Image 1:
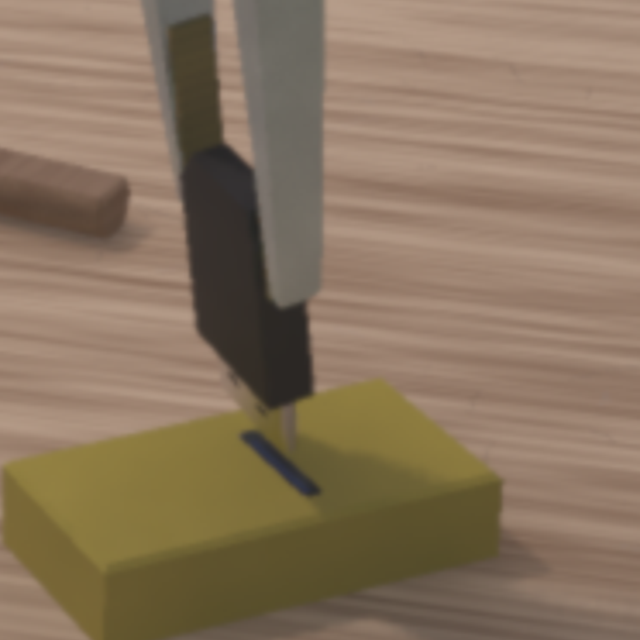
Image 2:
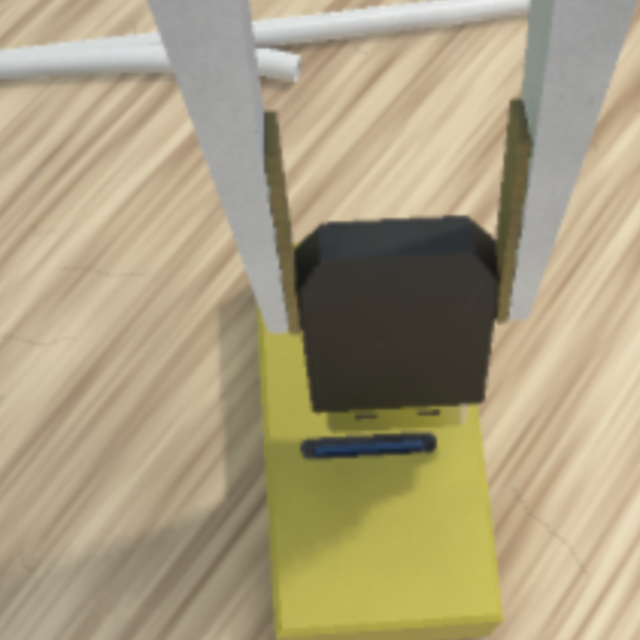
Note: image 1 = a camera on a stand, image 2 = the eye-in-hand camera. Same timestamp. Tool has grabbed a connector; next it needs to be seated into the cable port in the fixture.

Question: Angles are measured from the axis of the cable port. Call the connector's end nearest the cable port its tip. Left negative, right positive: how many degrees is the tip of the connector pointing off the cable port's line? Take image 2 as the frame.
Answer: 6°
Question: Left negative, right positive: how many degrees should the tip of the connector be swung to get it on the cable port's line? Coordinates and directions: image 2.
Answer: -6°
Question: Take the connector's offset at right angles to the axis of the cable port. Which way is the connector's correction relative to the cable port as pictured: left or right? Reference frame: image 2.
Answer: Left
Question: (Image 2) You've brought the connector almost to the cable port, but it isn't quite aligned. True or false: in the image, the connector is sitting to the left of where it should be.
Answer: False
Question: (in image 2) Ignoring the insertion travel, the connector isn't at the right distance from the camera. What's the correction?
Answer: Bring it closer to the camera.
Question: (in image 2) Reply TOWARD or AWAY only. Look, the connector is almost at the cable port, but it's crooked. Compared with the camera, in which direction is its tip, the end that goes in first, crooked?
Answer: TOWARD
